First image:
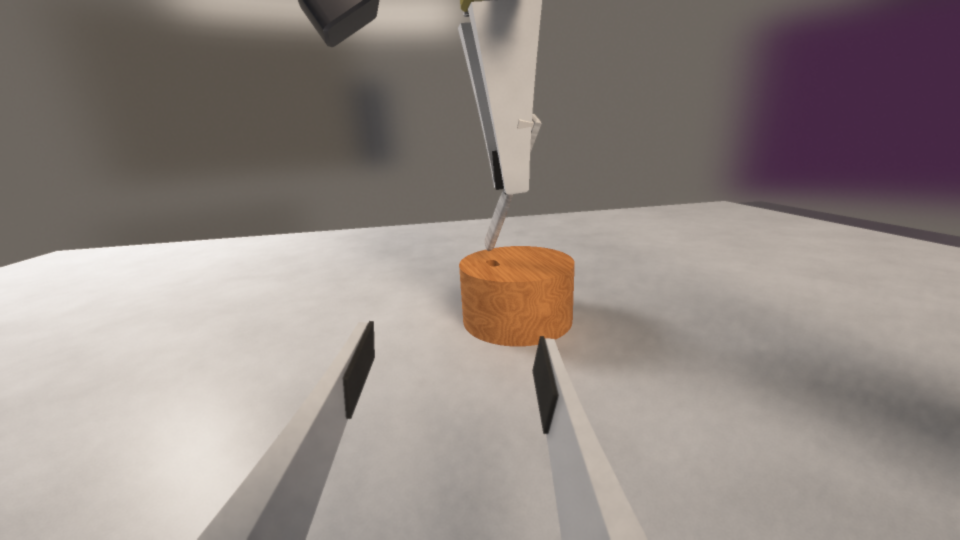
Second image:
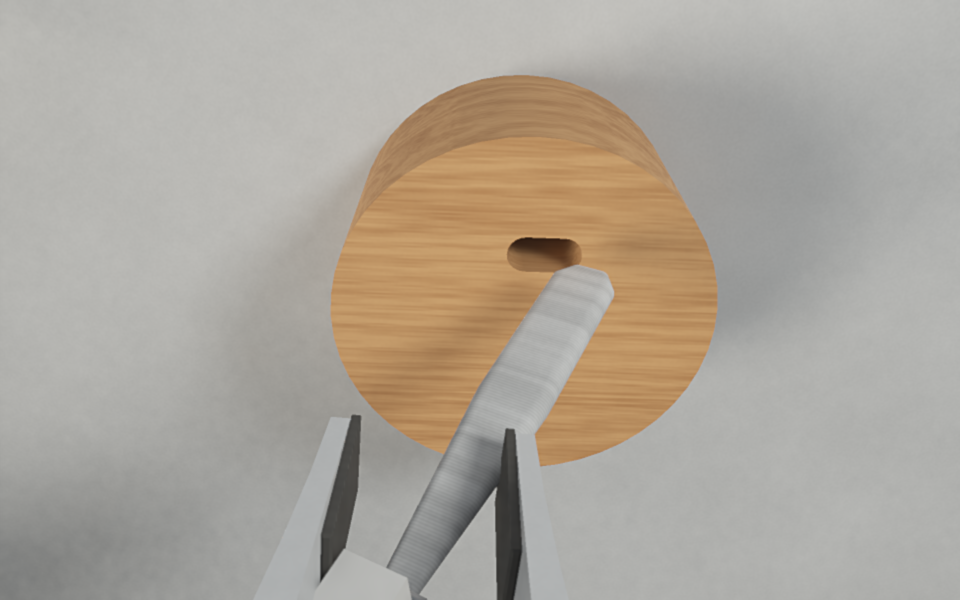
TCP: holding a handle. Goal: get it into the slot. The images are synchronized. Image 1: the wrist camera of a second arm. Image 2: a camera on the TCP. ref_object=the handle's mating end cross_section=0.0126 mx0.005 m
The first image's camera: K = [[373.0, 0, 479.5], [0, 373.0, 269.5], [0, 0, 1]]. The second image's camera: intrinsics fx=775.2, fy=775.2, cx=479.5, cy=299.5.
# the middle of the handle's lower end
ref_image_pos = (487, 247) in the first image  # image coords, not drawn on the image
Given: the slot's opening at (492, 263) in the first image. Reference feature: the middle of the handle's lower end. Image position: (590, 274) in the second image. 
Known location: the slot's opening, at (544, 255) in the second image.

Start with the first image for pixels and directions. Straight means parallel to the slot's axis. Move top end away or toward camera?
away
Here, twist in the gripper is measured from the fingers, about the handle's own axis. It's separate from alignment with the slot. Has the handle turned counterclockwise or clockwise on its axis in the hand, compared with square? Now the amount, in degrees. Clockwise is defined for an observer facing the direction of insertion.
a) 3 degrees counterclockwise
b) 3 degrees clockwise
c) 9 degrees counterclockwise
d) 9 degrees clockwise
c
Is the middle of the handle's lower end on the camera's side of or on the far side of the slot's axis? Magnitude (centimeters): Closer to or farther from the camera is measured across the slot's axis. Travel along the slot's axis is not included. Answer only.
far side, 0.8 cm
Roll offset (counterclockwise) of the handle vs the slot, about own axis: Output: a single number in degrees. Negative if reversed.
2
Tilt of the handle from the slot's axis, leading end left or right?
left
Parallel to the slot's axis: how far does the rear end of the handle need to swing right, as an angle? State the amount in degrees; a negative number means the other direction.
-18
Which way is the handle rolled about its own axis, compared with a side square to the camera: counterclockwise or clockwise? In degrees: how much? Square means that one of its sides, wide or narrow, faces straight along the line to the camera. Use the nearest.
Hard to tell from this view: probably between 7 degrees counterclockwise and 35 degrees counterclockwise. I'd look again from closer, or from another side.
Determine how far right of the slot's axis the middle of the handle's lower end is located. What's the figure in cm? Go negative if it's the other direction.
-0.3
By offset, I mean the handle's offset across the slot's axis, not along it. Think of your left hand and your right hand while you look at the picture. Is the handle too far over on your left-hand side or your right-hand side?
It's too far over on the left-hand side.
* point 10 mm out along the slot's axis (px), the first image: (492, 249)
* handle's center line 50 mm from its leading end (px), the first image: (509, 189)
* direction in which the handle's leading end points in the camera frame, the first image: [-0.27, 0.72, 0.64]
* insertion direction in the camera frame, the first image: [0.05, 0.94, 0.33]
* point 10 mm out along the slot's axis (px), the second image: (547, 278)
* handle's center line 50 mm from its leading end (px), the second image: (473, 465)
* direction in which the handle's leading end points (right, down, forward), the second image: [0.45, -0.60, 0.66]
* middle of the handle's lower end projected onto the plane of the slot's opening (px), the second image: (584, 251)
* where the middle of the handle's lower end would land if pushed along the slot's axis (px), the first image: (488, 260)
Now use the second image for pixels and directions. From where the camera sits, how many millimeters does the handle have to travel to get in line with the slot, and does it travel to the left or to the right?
8 mm, to the left
